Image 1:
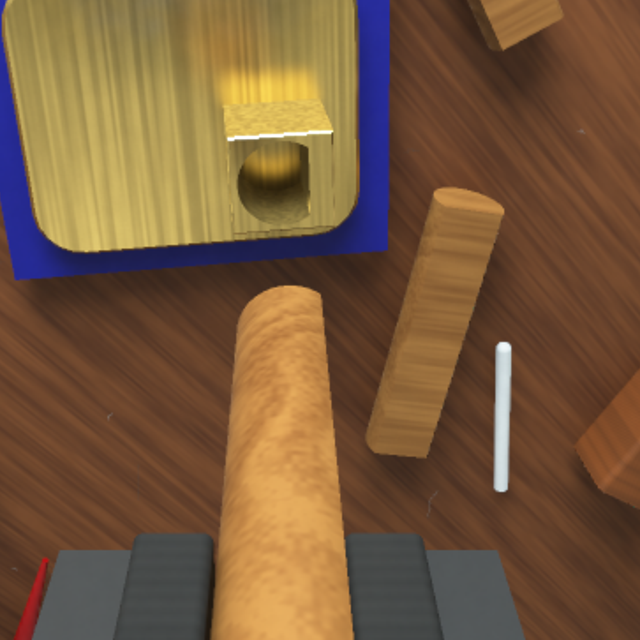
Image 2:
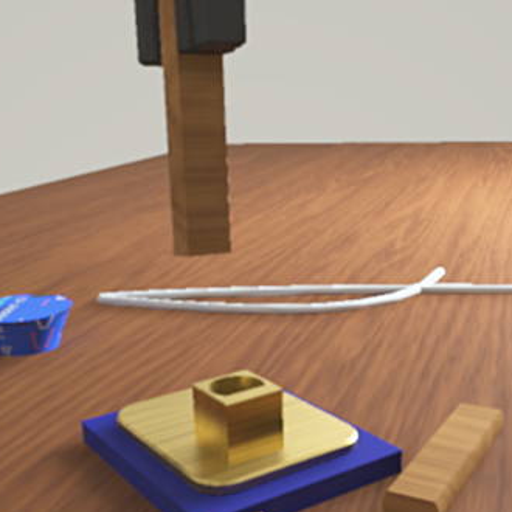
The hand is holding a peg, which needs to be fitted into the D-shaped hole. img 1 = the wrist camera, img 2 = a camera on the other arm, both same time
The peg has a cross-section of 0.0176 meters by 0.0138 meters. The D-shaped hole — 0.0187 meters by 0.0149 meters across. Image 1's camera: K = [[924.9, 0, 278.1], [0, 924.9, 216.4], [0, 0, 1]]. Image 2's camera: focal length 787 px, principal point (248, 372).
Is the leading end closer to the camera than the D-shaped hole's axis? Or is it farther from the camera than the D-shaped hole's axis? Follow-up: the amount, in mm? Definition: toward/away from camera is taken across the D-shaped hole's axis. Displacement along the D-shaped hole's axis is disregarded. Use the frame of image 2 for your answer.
1.3 mm closer

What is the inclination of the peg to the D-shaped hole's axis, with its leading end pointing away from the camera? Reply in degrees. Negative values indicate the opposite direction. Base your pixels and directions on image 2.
-6

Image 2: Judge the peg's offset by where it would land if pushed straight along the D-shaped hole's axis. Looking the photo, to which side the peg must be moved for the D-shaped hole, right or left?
Right

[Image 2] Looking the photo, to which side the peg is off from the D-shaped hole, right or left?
Left
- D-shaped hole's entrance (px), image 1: (282, 183)
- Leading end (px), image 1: (289, 333)
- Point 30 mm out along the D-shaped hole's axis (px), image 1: (298, 249)
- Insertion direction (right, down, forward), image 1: [-0.09, -0.42, 0.91]
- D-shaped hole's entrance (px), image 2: (236, 385)
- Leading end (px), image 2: (202, 253)
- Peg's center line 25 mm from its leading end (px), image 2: (198, 168)
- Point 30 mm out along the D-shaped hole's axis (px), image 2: (232, 296)
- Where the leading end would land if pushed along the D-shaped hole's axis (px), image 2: (210, 388)
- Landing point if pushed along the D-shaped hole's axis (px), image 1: (268, 221)

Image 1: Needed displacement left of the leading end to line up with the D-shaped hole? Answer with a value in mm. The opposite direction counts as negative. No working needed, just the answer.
-4.4

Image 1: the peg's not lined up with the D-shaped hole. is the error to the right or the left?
to the left
